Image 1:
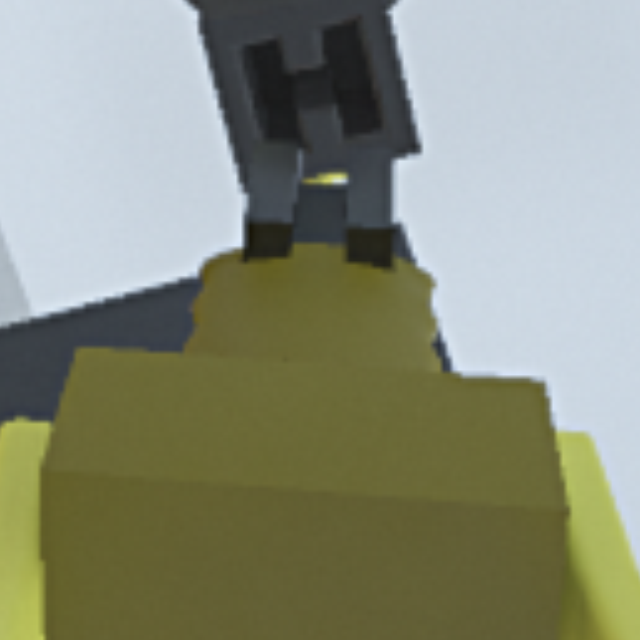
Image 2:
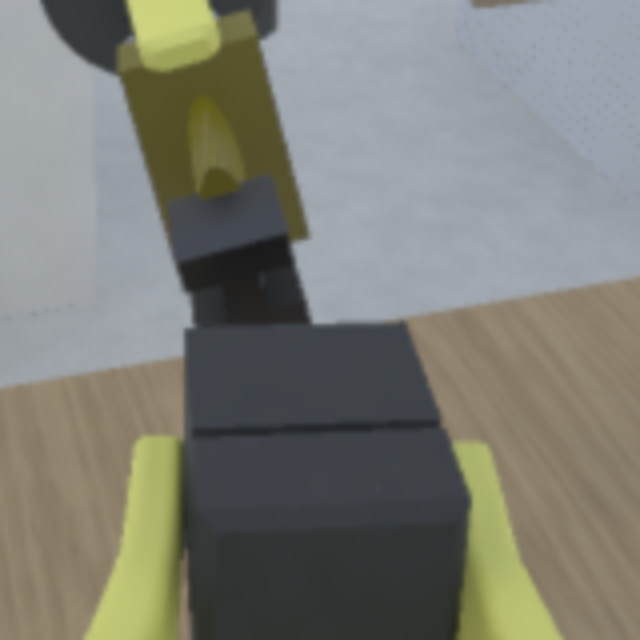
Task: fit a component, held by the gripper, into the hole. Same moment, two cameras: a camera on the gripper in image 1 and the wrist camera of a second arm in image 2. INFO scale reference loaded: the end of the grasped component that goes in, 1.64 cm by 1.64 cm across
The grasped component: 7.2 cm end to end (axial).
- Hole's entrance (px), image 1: [311, 91]
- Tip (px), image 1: [321, 202]
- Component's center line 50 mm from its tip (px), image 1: [305, 456]
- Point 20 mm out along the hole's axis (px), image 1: [318, 152]
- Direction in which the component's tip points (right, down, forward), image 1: [0.10, -0.29, 0.95]
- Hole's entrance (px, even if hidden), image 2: [291, 416]
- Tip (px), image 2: [245, 296]
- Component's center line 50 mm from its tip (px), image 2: [218, 166]
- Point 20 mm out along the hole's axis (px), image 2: [273, 323]
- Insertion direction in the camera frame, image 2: [0.09, 0.33, -0.94]
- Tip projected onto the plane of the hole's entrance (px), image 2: [266, 421]
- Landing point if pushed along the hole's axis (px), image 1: [311, 111]

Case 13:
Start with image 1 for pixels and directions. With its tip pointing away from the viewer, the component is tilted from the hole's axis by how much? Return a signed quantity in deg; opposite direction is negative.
-1

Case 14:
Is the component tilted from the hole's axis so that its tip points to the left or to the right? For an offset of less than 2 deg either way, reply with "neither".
Right

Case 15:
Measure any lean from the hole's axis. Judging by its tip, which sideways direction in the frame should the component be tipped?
Left

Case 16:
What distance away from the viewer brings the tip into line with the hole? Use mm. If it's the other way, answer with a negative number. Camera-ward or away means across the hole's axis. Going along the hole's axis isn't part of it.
-3.1

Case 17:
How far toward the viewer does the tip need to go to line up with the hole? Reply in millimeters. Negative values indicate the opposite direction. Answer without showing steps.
3.1

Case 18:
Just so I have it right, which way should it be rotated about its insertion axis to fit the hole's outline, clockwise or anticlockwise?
Anticlockwise

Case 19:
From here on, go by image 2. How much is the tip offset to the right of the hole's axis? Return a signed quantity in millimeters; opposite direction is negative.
-3.1

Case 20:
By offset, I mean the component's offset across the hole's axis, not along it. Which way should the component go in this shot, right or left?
It should go right.
